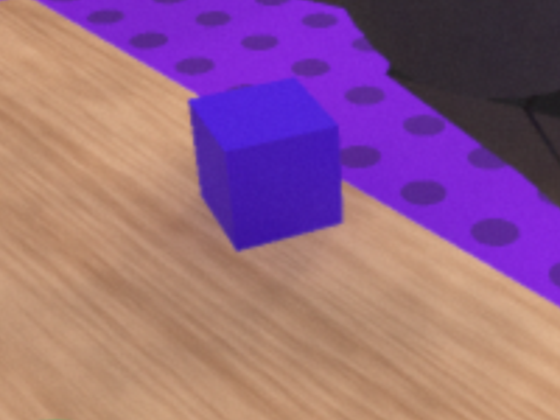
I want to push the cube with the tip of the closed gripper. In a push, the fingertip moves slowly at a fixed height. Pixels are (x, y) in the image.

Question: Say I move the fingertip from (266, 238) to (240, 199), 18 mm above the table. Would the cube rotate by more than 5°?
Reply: Yes
